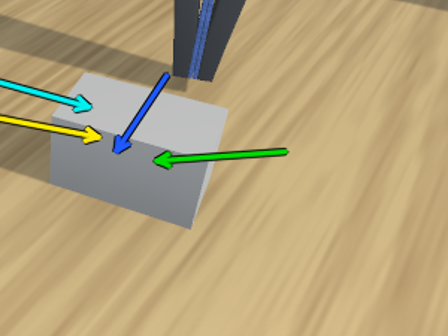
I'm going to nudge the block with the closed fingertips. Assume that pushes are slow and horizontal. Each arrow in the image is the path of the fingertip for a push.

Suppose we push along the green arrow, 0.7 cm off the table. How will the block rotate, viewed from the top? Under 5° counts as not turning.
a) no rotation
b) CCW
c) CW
a
